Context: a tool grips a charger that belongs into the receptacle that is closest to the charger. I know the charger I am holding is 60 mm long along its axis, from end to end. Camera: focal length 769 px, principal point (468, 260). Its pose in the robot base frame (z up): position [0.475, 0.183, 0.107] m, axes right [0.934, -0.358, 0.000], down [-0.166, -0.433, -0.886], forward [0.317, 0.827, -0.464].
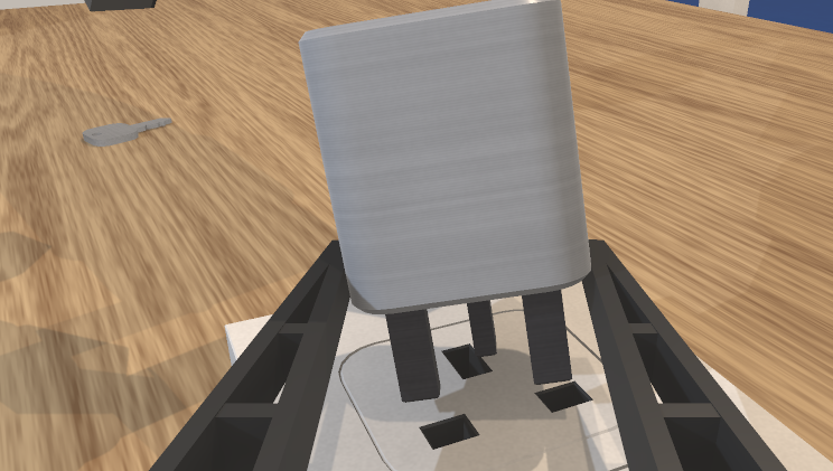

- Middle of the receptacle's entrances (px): (483, 382)
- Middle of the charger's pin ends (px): (486, 364)
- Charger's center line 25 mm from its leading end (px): (465, 230)
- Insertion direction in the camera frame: [0.00, 0.89, 0.46]
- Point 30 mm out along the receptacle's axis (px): (485, 232)
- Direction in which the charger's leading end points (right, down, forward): [0.15, 0.95, 0.27]
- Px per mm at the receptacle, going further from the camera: 3.3
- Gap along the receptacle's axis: 4 mm
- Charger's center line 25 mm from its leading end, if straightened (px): (488, 239)
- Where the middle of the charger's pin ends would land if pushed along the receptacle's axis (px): (486, 381)

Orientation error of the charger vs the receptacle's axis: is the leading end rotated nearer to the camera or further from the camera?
Nearer

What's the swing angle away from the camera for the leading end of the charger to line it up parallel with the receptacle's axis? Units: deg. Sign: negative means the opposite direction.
+12

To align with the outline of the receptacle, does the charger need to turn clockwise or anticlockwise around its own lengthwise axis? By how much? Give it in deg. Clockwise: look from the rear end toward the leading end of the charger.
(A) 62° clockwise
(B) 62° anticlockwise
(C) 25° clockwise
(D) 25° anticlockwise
D

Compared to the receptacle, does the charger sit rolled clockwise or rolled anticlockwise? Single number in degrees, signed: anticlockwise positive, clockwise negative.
-25

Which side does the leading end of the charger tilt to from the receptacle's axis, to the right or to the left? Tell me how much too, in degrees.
9° right

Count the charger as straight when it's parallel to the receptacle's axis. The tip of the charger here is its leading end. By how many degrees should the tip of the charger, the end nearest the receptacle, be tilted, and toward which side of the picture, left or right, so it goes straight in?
9° to the left

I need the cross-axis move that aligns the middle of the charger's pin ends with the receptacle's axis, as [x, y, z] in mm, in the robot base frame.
[-0.5, -0.1, 0.0]

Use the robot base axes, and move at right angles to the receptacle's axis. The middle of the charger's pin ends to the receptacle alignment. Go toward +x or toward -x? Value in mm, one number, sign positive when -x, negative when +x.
+1

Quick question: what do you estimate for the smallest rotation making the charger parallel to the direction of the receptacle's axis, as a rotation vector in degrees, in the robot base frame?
[14, 4, 0]

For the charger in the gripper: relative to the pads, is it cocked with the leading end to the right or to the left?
Right

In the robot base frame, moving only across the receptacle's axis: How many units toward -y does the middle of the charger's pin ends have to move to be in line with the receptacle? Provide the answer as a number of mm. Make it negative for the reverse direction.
0
